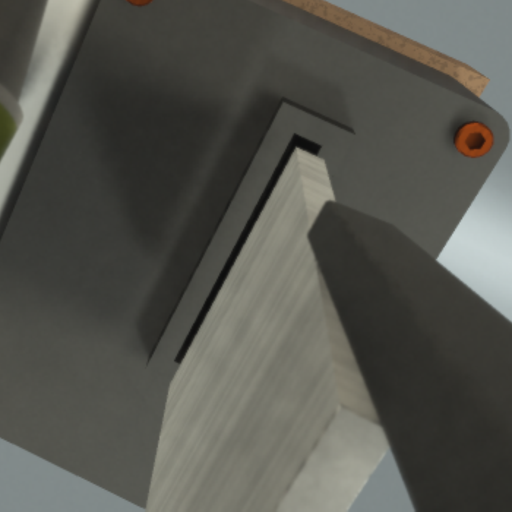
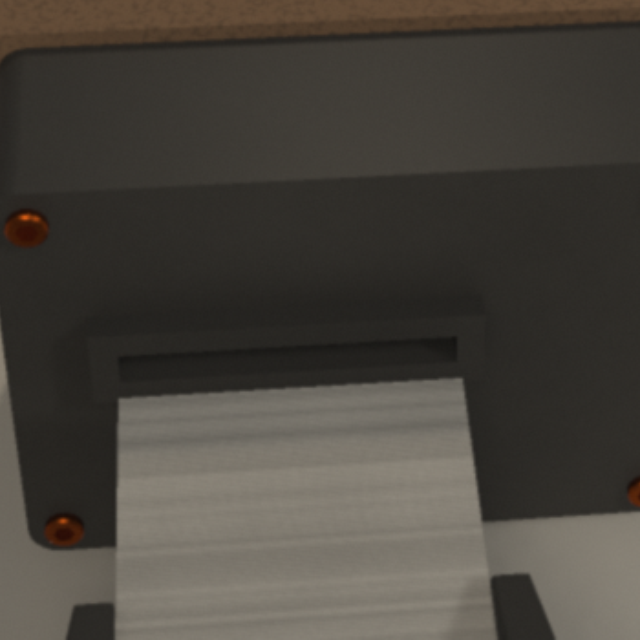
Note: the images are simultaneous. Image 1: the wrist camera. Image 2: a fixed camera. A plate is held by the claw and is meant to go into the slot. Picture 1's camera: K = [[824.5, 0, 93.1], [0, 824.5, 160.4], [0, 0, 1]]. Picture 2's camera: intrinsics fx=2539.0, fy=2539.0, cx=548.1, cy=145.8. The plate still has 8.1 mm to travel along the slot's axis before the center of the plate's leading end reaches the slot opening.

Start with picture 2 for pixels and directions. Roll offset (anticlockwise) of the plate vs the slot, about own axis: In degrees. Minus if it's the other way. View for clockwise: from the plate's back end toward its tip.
0
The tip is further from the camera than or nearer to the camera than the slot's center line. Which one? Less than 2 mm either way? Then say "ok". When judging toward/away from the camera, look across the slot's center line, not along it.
ok
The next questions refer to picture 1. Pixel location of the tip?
[242, 278]
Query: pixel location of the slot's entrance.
[243, 259]
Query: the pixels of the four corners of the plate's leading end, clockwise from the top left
[296, 146], [323, 159], [194, 395], [169, 383]
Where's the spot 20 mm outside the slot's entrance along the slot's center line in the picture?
[241, 309]
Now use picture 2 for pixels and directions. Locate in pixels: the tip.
[292, 399]
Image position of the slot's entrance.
[289, 359]
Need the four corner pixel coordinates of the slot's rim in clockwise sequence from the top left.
[117, 356], [457, 336], [457, 362], [120, 382]
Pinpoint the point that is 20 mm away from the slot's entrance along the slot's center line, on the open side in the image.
[295, 460]
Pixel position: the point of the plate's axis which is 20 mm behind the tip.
[298, 504]
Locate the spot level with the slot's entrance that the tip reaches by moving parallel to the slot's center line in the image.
[289, 359]
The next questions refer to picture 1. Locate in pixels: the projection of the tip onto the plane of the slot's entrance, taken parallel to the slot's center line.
[243, 259]
